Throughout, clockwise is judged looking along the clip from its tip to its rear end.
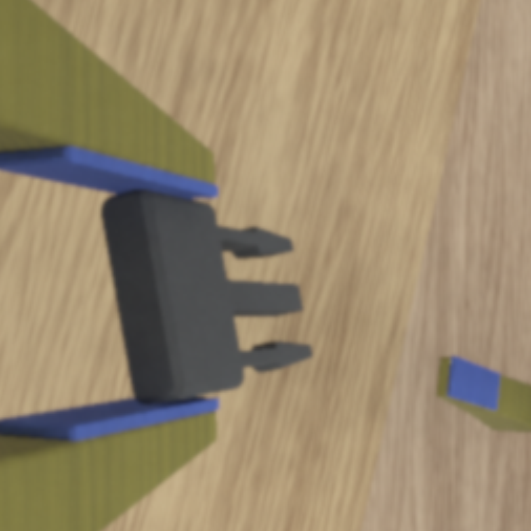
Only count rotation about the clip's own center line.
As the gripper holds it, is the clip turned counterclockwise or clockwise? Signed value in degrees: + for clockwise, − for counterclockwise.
+11
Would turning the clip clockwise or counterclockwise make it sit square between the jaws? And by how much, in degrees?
counterclockwise, 11°
